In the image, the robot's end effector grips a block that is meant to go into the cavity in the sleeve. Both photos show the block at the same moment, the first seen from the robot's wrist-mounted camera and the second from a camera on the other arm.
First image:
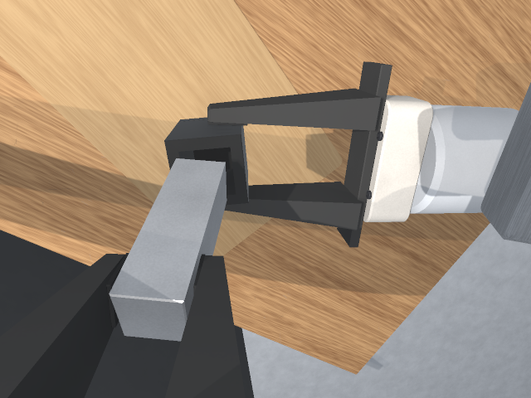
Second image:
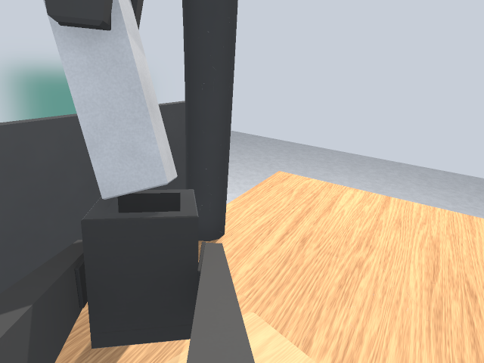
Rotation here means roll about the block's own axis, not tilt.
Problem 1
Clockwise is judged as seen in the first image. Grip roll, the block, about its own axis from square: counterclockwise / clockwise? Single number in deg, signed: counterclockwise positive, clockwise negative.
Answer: +1
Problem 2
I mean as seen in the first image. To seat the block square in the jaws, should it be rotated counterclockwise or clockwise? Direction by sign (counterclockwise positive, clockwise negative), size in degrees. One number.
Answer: -1
